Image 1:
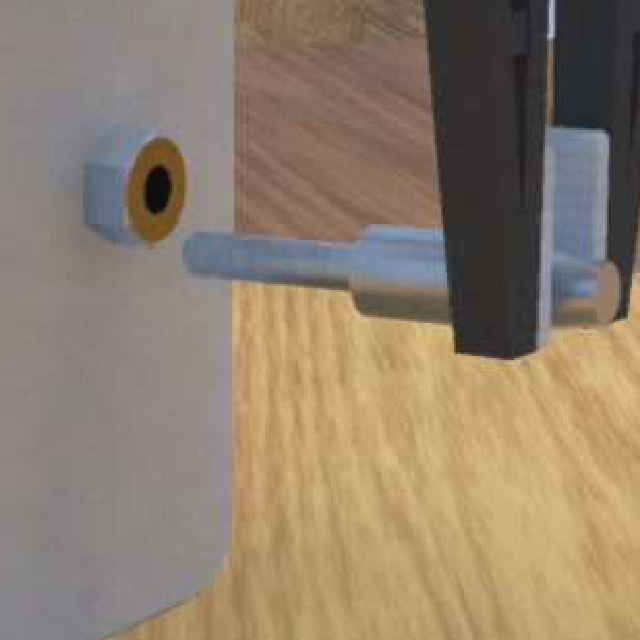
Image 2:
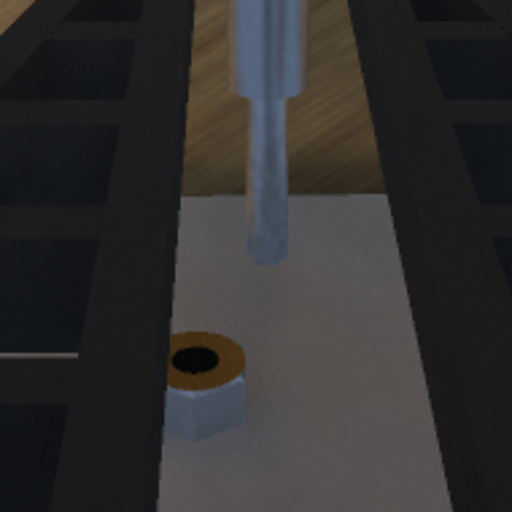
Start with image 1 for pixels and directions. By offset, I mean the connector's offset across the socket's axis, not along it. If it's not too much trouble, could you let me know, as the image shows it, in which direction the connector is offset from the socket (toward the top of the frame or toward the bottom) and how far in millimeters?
Toward the bottom of the frame, 5.1 mm
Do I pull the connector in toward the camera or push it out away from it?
Push it out away from the camera, 6.1 mm.
